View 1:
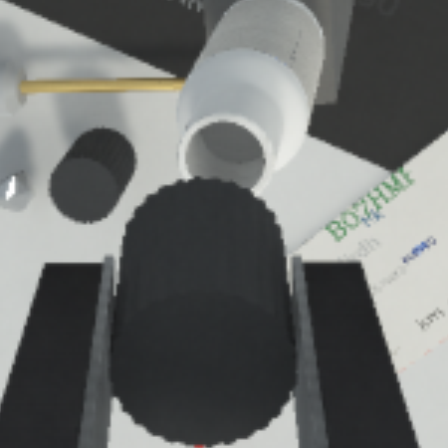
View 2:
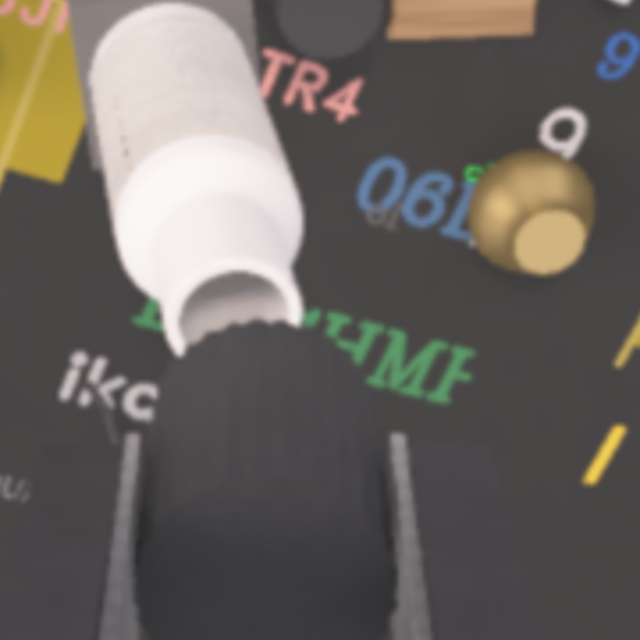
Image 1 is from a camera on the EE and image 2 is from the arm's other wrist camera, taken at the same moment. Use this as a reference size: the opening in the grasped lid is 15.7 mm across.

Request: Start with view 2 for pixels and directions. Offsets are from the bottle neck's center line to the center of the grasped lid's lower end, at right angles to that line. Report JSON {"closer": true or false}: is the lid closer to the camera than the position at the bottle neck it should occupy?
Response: {"closer": true}
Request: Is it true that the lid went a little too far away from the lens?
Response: No
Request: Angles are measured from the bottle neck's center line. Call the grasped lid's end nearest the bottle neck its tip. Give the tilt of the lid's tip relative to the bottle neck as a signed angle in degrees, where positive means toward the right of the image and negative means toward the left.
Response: +8°
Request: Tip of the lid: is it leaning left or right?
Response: Right.
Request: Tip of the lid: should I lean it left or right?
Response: Left.
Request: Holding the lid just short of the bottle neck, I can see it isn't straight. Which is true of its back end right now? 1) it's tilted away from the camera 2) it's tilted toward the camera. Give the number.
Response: 2
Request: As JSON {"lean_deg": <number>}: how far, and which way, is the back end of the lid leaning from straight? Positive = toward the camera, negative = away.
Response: {"lean_deg": 7}
